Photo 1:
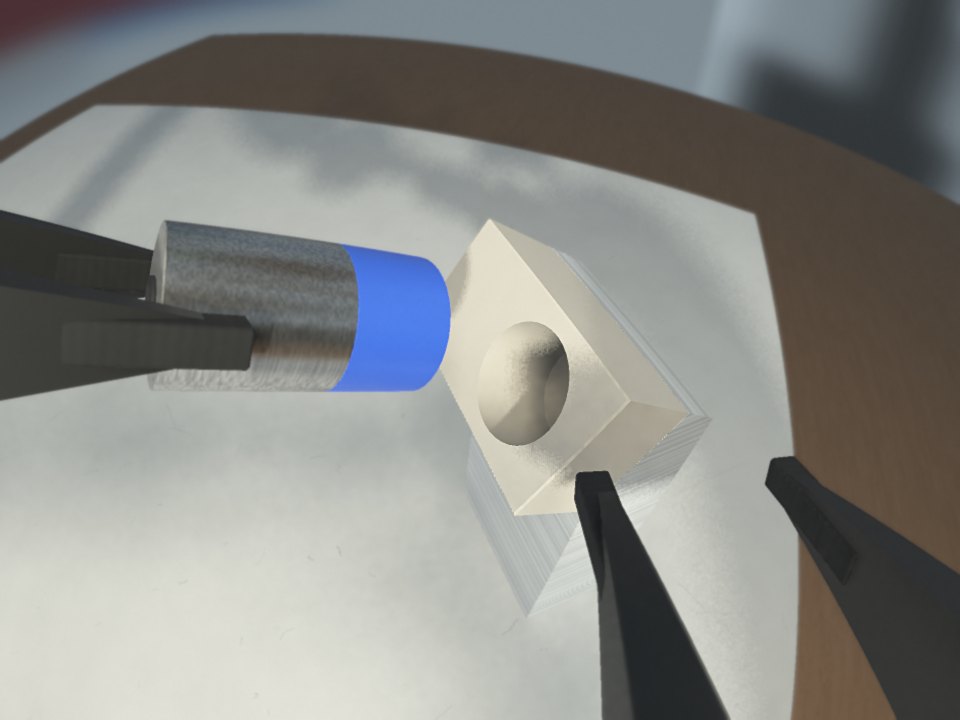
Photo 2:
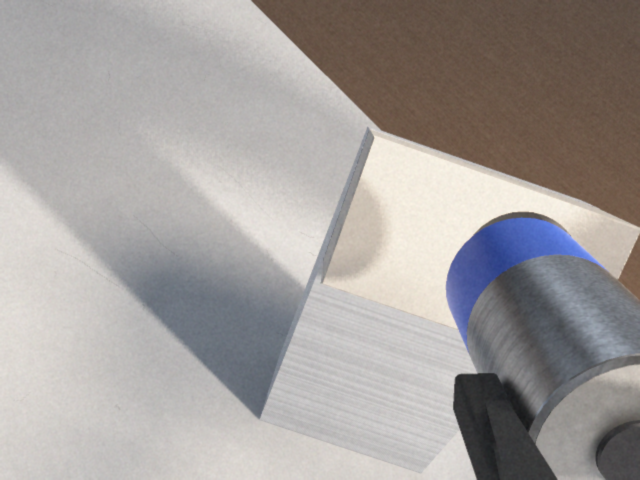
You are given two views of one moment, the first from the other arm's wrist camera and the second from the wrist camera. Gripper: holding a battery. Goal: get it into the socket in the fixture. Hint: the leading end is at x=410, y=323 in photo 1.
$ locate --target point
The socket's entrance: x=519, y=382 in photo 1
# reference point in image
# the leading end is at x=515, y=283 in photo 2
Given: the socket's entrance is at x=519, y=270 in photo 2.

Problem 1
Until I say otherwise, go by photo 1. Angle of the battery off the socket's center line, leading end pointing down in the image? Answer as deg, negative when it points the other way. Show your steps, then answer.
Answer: Leading end at x=410, y=323
50 mm back along its center line: x=205, y=308
If it were straight, that would be at x=210, y=273
The difference has a component of 34.8 px down in the image
At about 5.03 px/mm, that's 34.8 / 5.03 = 6.9 mm
Its rear end leans asin(6.9 / 50) = 8° that way, so its leading end points up in the image
=> -8
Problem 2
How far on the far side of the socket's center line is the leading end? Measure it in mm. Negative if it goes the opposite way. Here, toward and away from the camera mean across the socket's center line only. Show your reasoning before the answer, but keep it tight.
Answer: Photo 1: leading end at x=410, y=323, socket at x=519, y=382
Photo 2: leading end at x=515, y=283, socket at x=519, y=270
Let g be the gap along the axis, d the offset away from photo 1's camera, and s the offset downward in photo 1
s ≈ -8.4 mm
In photo 1 it looks 28.8 mm out along the axis: 0.7 g + 0.72 d + 0.03 s = 28.8
In photo 2 it looks -2.9 mm across the axis (right is positive): -0.88 d - 0.48 s = -2.9
Solving: g = 33.4 mm, d = 7.9 mm
=> 7.9
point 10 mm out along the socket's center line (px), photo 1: x=493, y=377
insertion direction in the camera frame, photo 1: [0.73, 0.16, 0.66]
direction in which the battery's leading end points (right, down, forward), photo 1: [0.75, 0.03, 0.66]
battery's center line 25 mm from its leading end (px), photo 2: x=551, y=334
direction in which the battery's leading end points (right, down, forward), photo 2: [-0.01, -0.34, 0.94]
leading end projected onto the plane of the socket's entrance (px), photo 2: x=485, y=250
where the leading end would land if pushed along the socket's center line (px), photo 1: x=507, y=349
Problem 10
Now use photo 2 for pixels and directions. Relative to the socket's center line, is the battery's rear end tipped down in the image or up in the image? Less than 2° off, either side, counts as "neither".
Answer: down
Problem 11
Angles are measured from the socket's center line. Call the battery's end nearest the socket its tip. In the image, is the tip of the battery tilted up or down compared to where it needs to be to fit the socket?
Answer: up
